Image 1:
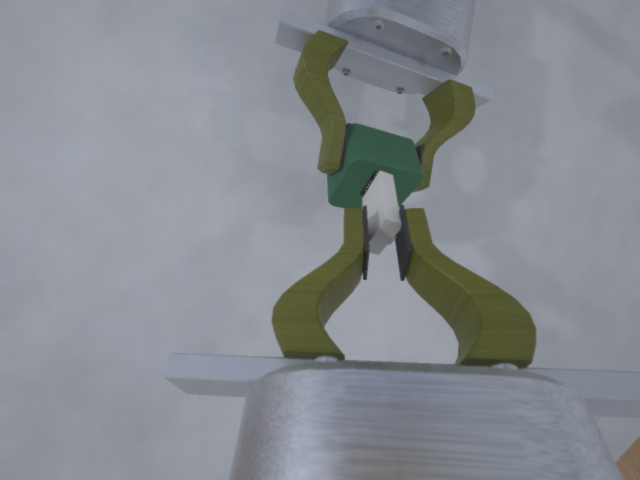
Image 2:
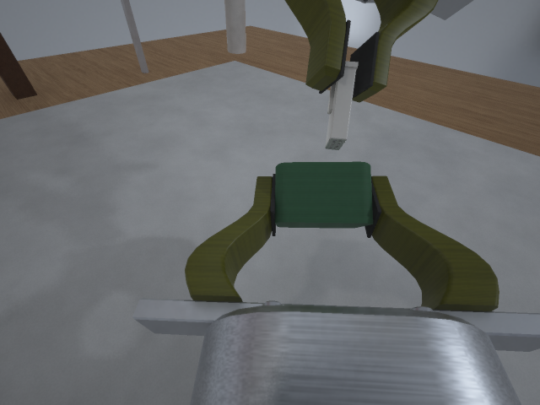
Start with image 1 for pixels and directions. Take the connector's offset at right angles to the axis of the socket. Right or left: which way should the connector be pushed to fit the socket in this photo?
It should be pushed to the left.

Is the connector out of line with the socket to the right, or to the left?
right

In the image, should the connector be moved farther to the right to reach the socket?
No

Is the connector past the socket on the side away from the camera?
No

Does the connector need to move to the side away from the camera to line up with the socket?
Yes

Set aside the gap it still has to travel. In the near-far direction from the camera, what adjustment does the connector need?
Move it farther from the camera.

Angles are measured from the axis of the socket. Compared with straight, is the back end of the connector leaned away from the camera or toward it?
Toward the camera

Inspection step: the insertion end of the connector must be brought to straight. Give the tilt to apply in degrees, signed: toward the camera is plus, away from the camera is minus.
10.0°

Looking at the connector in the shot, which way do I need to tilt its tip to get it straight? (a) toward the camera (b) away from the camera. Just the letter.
a

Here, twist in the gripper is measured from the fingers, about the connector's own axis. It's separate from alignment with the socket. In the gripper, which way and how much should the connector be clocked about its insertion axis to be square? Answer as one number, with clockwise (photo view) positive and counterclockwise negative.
-23.2°

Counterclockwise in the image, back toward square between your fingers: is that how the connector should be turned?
Yes

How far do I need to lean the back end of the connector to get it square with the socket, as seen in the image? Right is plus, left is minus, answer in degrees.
2.1°
